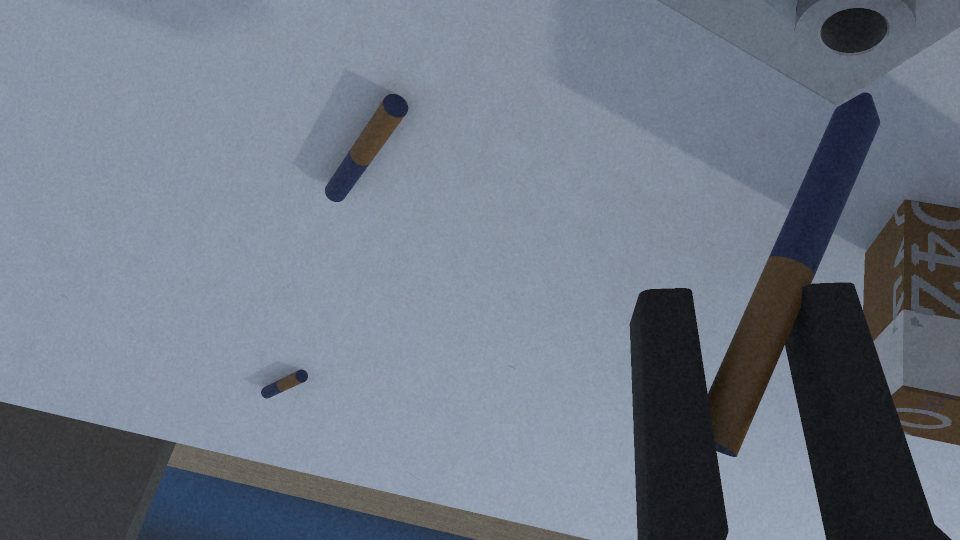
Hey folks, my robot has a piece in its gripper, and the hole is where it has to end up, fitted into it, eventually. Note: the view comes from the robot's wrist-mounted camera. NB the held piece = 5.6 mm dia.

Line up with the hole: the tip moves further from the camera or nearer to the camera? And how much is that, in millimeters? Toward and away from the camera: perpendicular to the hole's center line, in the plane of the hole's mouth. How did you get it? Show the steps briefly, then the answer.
Tip at [866, 95], hole at [853, 32]
Gap along the axis ≈ 6.7 mm
Pushed straight in, it lands at [867, 55]
Its miss has a component of 23.5 px further from the camera
Scale that way ≈ 5.67 px/mm
Offset = 23.5 / 5.67 = 4.1 mm
Answer: 4.1 mm nearer
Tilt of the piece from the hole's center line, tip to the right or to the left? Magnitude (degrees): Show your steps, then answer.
Tip at [866, 95]
30 mm back along its center line: [774, 306]
If it were straight, that would be at [858, 308]
The difference has a component of 86.0 px to the left
At about 9.53 px/mm, that's 86.0 / 9.53 = 9.0 mm
Its tail end leans asin(9.0 / 30) = 17° that way, so its tip points to the right
Answer: 17° right
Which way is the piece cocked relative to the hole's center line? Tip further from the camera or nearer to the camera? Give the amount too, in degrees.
7° nearer
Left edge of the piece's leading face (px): [861, 94]
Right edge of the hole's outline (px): [887, 30]
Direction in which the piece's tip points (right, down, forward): [0.46, -0.86, 0.21]
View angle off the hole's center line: 45°
